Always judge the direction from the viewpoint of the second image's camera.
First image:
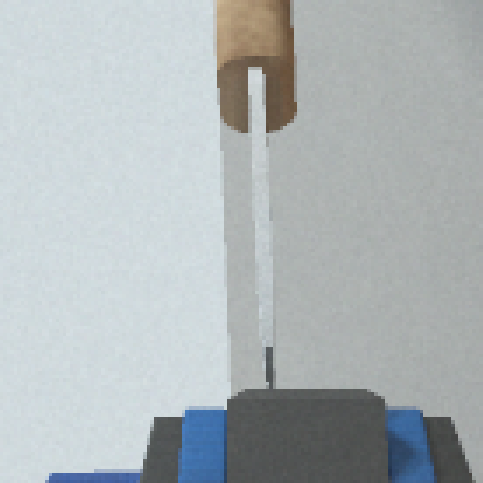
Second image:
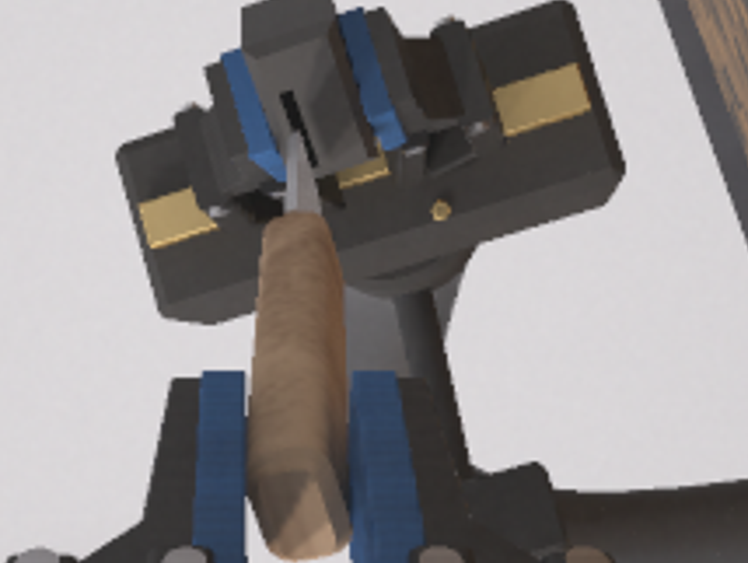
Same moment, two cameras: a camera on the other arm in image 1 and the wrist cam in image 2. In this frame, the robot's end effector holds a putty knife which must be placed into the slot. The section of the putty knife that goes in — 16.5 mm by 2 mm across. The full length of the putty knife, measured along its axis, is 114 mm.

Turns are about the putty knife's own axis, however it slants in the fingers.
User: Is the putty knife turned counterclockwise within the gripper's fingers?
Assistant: yes
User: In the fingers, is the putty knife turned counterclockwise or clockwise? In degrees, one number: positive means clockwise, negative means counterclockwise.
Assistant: -17
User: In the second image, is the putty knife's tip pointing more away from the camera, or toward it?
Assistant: away
